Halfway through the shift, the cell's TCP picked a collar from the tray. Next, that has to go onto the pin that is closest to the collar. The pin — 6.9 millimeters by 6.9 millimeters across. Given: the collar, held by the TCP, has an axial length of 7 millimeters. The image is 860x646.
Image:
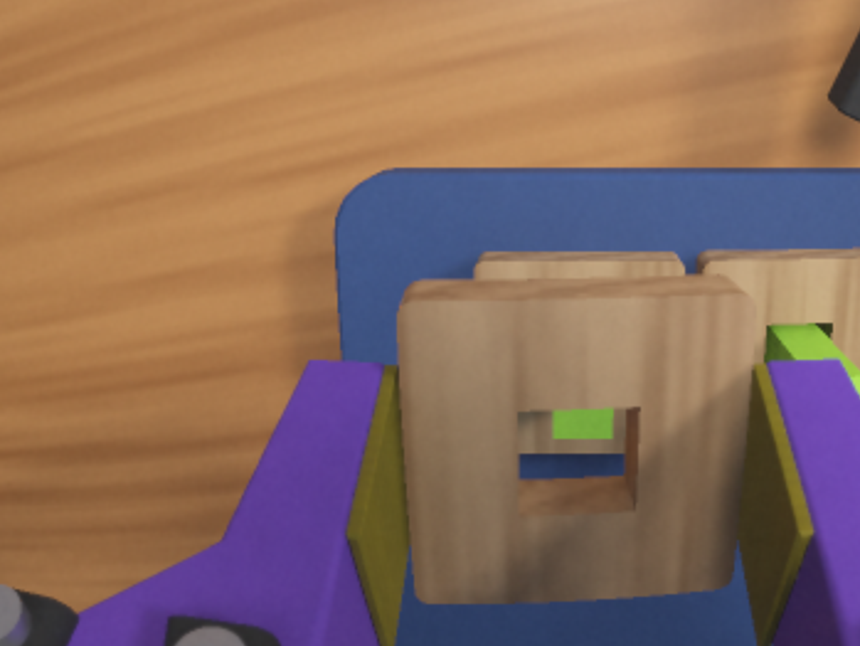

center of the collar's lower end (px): [570, 430]
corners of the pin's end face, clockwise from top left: [553, 385], [613, 385], [612, 439], [553, 439]
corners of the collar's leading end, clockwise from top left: [403, 279], [734, 272], [714, 550], [420, 564]
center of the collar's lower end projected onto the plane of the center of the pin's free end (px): [567, 347]
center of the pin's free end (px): [583, 412]
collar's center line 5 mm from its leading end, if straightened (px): [571, 455]

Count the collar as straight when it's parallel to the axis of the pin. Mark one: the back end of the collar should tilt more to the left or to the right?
left

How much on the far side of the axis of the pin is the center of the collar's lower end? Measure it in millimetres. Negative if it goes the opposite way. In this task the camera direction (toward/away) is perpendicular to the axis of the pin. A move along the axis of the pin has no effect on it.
-8

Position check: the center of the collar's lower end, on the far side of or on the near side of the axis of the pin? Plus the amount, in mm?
8 mm to the near side
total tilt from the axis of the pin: 5 deg
